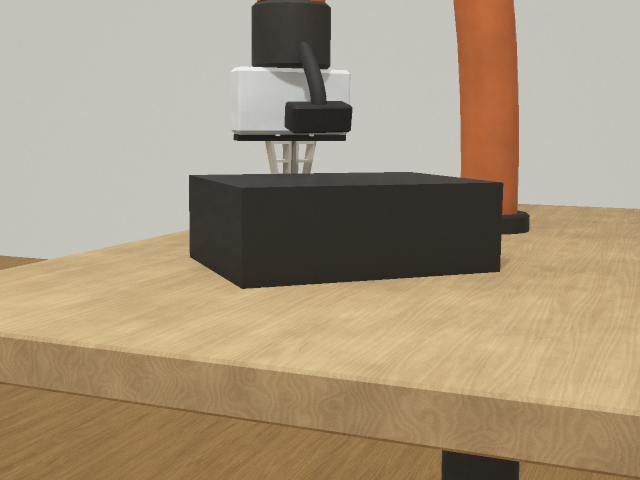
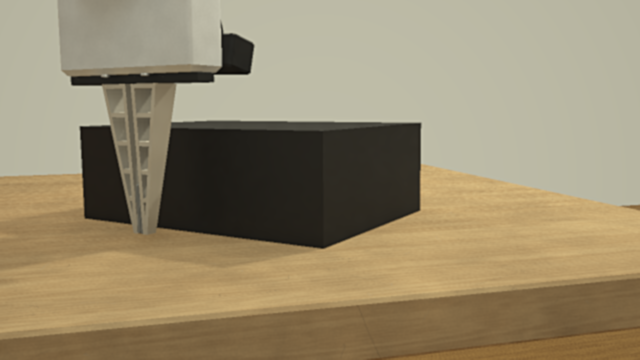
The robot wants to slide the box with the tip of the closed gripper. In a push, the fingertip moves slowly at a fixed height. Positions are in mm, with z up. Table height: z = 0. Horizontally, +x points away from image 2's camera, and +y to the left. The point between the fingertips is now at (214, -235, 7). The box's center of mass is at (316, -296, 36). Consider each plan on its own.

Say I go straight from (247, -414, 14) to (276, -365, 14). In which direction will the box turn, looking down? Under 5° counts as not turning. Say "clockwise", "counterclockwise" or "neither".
neither

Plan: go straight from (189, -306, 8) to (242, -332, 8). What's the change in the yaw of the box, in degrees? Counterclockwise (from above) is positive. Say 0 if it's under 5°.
11
